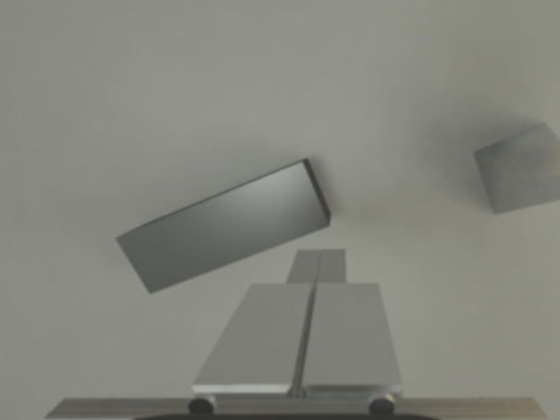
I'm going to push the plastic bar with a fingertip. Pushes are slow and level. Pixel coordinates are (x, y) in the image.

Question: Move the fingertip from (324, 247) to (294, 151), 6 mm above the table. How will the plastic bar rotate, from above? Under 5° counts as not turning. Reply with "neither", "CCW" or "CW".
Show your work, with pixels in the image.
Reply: In the image, it goes mostly up.
The center of mass is at (229, 225). Projected to the push's height, it's at (233, 221).
The push's line passes right of the center of mass.
Pushing up, right of the center of mass, turns it counterclockwise.
Answer: CCW
